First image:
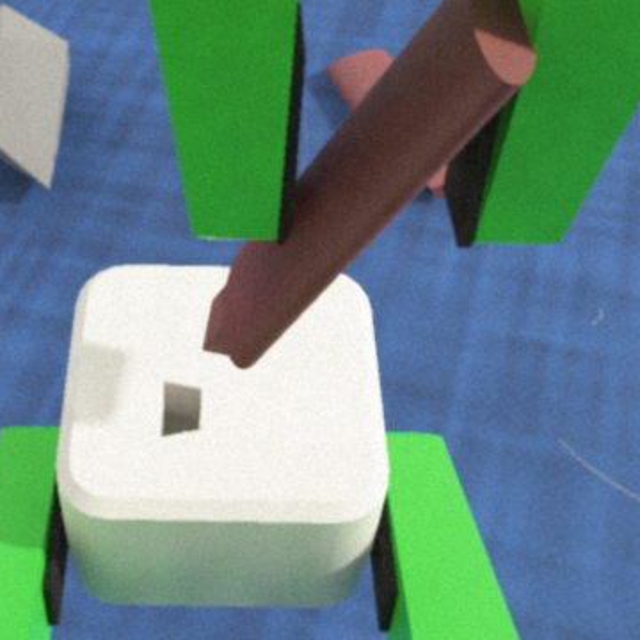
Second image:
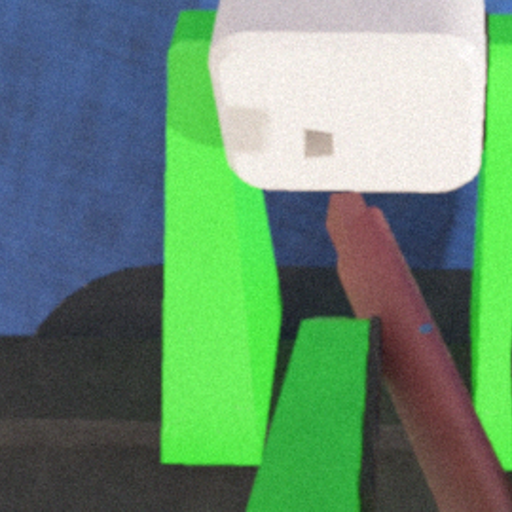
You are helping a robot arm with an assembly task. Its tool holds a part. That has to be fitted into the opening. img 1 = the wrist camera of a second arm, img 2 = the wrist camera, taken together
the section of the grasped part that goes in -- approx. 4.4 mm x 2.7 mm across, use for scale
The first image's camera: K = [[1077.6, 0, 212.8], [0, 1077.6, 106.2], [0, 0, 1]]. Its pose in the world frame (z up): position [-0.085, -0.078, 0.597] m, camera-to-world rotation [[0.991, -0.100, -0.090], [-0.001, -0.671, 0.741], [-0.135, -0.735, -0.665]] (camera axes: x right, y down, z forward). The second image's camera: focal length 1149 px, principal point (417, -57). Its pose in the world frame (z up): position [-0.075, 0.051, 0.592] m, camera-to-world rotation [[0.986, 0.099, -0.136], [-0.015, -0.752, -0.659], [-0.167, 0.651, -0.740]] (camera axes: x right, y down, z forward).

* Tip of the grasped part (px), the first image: (221, 333)
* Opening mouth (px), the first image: (180, 408)
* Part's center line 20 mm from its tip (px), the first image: (368, 166)
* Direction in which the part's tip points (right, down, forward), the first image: [-0.43, 0.63, 0.65]
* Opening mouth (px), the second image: (317, 144)
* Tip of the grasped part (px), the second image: (342, 205)
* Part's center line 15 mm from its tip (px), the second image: (410, 355)
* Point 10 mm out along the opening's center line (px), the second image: (307, 237)
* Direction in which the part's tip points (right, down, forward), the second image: [-0.40, -0.64, 0.66]
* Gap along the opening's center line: 7.6 mm
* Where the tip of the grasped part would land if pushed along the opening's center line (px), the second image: (347, 135)
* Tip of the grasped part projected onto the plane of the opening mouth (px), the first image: (220, 391)

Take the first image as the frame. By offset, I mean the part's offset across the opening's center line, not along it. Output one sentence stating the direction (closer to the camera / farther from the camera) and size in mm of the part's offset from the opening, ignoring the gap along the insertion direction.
The part is 1.4 mm farther from the camera.

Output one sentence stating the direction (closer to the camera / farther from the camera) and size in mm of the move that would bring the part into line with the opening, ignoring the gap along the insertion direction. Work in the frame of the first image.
Move it 1.4 mm closer to the camera.

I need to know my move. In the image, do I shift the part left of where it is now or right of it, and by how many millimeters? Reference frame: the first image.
Left of it, 3.0 mm

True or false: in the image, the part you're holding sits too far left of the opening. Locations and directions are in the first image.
False

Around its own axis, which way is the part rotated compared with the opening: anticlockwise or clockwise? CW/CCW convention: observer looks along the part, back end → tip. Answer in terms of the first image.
Clockwise

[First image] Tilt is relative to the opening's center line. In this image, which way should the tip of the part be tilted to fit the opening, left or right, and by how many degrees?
Right, 24.7 degrees

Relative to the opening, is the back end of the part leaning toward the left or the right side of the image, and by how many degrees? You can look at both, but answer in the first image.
Toward the right side, 24.7 degrees

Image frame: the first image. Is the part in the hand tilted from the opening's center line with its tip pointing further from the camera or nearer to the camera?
Further
